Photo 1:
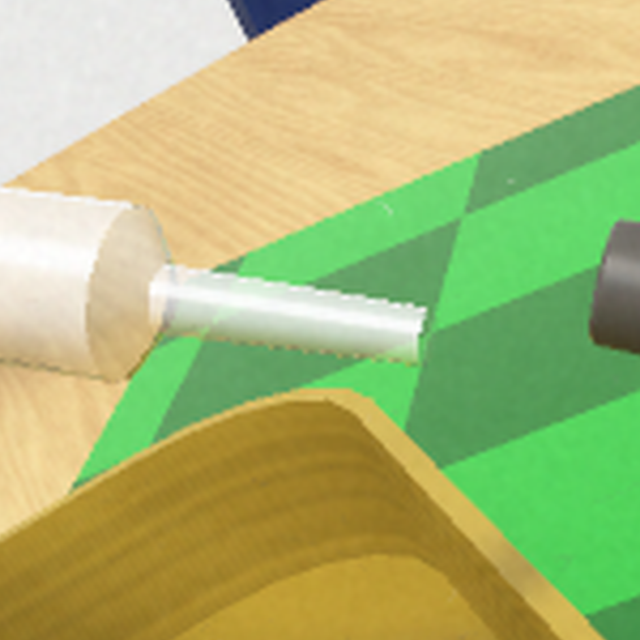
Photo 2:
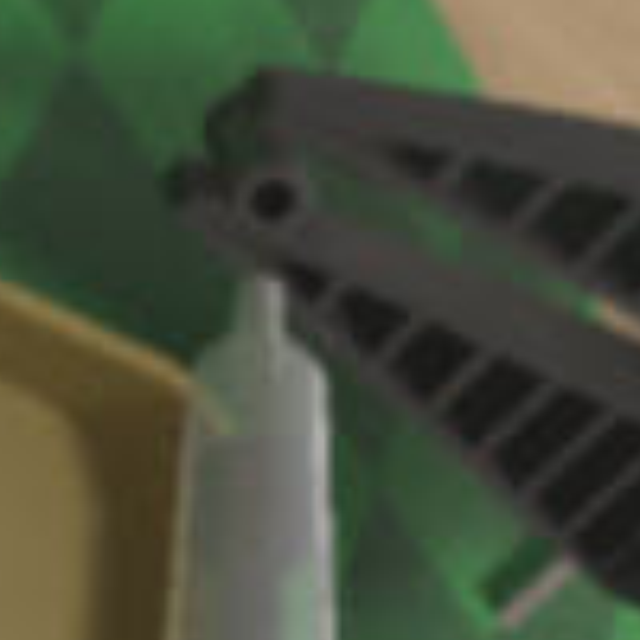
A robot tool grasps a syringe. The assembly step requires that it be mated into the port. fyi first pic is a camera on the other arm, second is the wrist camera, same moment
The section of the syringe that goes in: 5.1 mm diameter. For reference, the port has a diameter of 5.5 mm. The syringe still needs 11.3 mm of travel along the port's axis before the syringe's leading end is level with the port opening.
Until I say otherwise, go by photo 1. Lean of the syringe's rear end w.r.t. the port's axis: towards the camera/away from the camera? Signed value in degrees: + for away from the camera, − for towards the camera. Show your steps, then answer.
Tip at (427, 337)
30 mm back along its center line: (58, 284)
If it were straight, that would be at (45, 254)
The difference has a component of 16.2 px away from the camera
At about 4.96 px/mm, that's 16.2 / 4.96 = 3.3 mm
Its rear end leans asin(3.3 / 30) = 6° that way, so its tip points towards the camera
=> 6
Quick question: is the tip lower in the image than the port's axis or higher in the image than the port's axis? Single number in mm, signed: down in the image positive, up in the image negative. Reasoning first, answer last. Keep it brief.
Tip at (427, 337), port at (603, 280)
Gap along the axis ≈ 11.3 mm
Pushed straight in, it lands at (581, 371)
Its miss has a component of 93.3 px down in the image
Scale that way ≈ 14.15 px/mm
Offset = 93.3 / 14.15 = 6.6 mm
=> 6.6
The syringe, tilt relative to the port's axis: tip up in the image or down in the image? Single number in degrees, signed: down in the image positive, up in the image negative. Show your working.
Tip at (427, 337)
30 mm back along its center line: (58, 284)
If it were straight, that would be at (45, 254)
The difference has a component of 27.6 px down in the image
At about 13.29 px/mm, that's 27.6 / 13.29 = 2.1 mm
Its rear end leans asin(2.1 / 30) = 4° that way, so its tip points up in the image
=> -4
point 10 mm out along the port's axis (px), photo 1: (468, 251)
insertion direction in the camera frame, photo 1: [0.97, 0.22, -0.10]
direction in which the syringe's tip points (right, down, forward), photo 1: [0.97, 0.15, -0.21]
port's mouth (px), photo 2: (272, 201)
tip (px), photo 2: (259, 291)
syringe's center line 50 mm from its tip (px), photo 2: (252, 530)
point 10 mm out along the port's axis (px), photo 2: (284, 236)
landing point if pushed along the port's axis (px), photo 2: (248, 250)
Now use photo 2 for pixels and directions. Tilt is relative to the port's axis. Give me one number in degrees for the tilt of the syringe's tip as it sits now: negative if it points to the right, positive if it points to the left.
-7°
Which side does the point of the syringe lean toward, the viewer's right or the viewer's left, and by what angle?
The viewer's right, 7°
